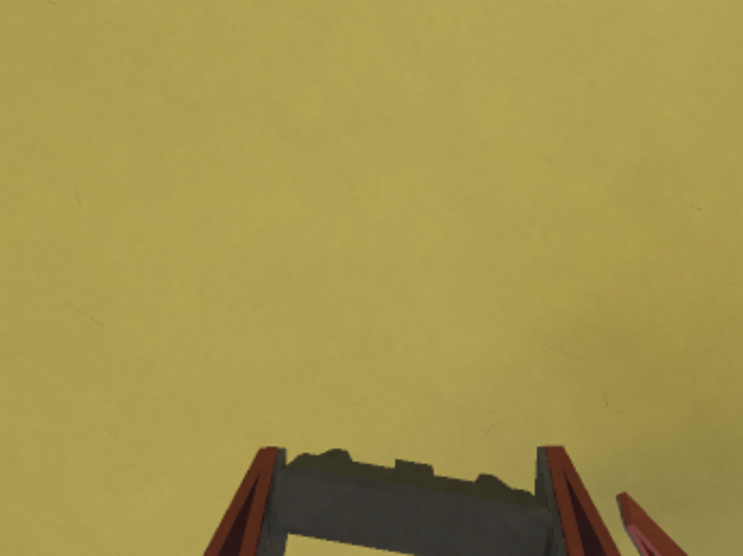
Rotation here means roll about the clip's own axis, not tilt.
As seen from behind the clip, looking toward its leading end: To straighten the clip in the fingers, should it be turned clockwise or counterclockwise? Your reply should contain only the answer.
counterclockwise

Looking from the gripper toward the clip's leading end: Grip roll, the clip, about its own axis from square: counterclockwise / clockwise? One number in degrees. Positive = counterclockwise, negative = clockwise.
-9

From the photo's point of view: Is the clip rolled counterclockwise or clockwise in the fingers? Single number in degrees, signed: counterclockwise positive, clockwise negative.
-9
